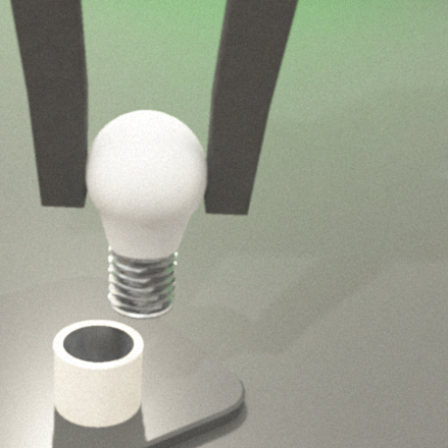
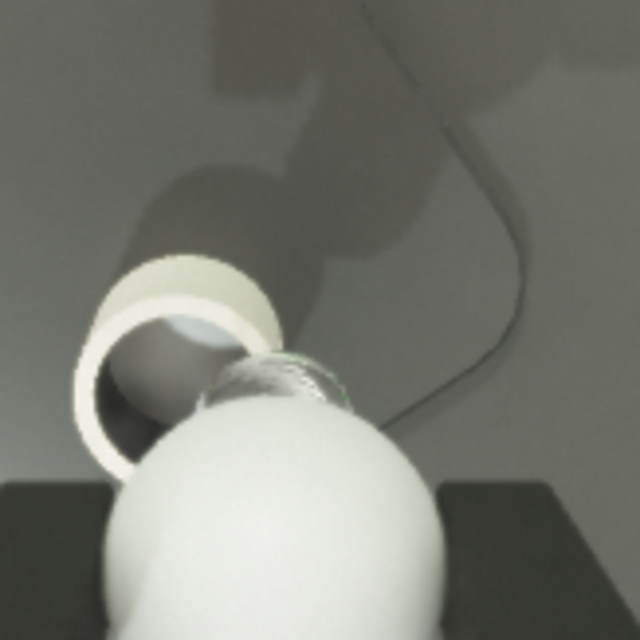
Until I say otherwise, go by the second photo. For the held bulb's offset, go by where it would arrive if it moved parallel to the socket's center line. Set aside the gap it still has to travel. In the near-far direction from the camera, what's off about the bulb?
It's too near the camera.

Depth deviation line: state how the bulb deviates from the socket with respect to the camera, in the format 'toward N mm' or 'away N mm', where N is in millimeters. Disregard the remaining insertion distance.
toward 1.4 mm

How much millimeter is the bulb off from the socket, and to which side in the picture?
8.6 mm to the right

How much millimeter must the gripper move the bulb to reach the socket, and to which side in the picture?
8.6 mm to the left

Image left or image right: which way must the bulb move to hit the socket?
Image left
